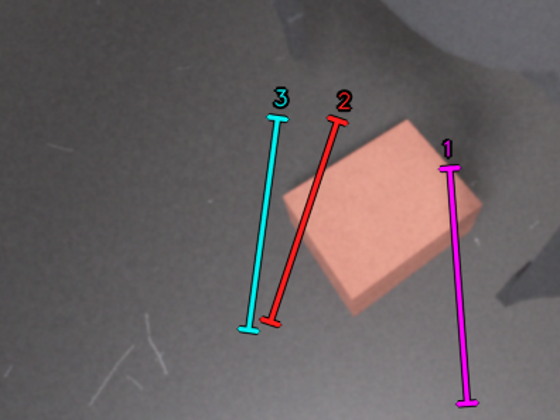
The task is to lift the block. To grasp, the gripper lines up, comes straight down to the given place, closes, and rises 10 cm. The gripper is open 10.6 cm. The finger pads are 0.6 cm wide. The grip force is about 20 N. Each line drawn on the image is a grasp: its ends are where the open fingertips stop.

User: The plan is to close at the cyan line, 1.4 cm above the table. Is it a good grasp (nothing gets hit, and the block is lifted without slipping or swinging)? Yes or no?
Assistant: No
